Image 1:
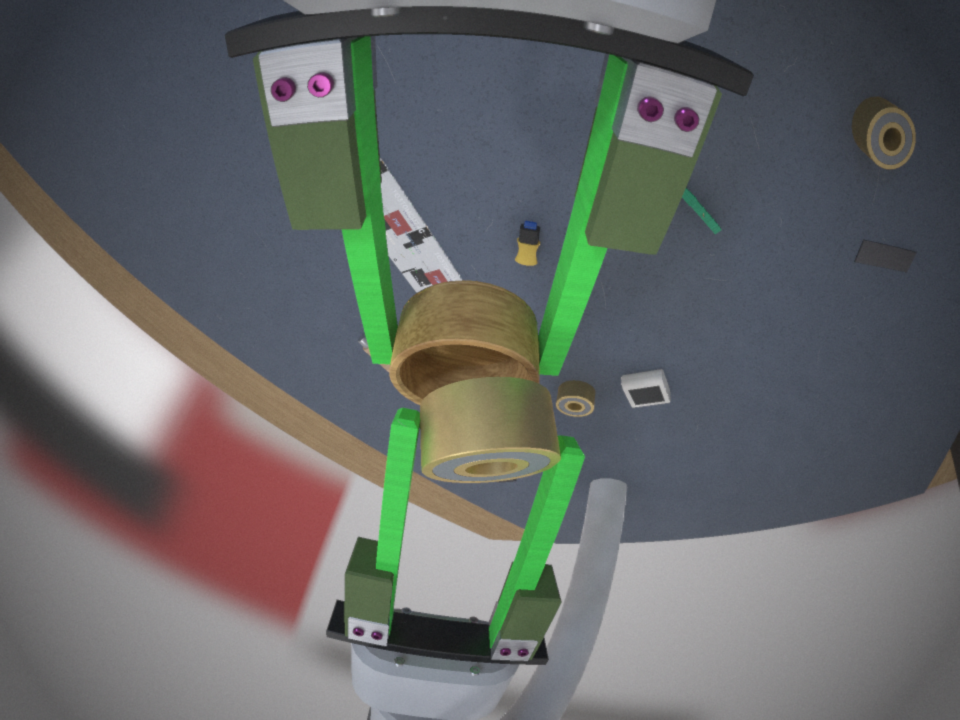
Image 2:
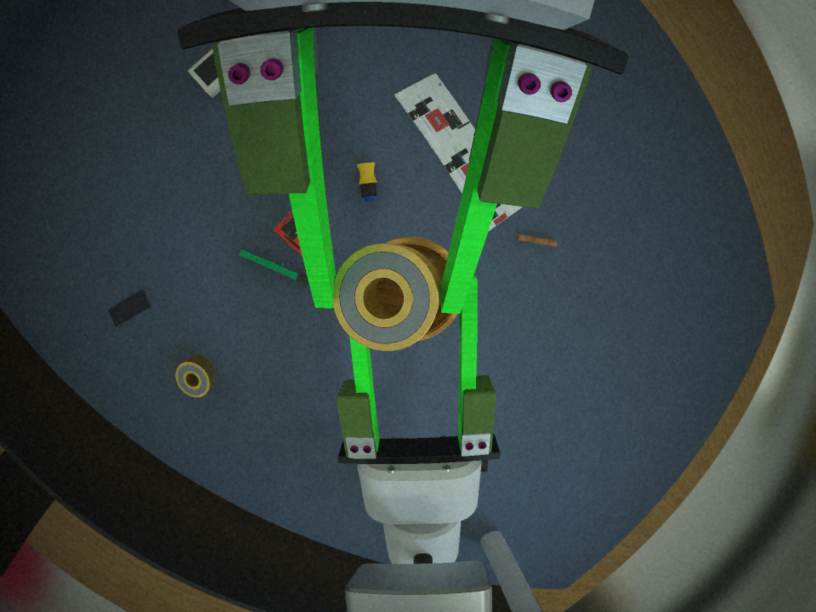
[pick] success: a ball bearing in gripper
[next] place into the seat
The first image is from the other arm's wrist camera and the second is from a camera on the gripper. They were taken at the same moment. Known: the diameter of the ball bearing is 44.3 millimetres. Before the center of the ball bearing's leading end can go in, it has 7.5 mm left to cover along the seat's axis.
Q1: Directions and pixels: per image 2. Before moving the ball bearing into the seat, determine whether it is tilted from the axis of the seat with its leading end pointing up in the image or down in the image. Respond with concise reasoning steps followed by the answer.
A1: Leading end at (393, 292)
20 mm back along its center line: (384, 297)
If it were straight, that would be at (390, 300)
The difference has a component of 2.5 px up in the image
At about 2.42 px/mm, that's 2.5 / 2.42 = 1.0 mm
Its back end leans asin(1.0 / 20) = 3° that way, so its leading end points down in the image
Answer: Down
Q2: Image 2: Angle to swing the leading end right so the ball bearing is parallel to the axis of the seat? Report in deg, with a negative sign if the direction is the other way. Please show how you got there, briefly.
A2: Leading end at (393, 292)
20 mm back along its center line: (384, 297)
If it were straight, that would be at (390, 300)
The difference has a component of 6.6 px left
At about 2.45 px/mm, that's 6.6 / 2.45 = 2.7 mm
Its back end leans asin(2.7 / 20) = 8° that way, so its leading end points right
Answer: -8
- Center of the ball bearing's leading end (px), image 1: (485, 406)
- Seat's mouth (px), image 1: (463, 384)
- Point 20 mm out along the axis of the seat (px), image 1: (459, 438)
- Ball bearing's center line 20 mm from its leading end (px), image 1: (491, 463)
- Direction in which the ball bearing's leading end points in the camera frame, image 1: [-0.08, -0.87, 0.48]
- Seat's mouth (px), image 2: (410, 290)
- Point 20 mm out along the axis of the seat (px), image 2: (410, 298)
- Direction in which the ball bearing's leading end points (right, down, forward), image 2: [0.15, -0.16, 0.98]
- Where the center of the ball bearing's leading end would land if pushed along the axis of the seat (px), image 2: (394, 289)
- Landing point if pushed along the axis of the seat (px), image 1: (486, 387)
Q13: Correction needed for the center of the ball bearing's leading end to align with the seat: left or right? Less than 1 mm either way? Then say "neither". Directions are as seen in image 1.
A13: Left
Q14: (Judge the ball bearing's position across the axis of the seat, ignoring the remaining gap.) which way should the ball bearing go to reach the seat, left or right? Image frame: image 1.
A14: left
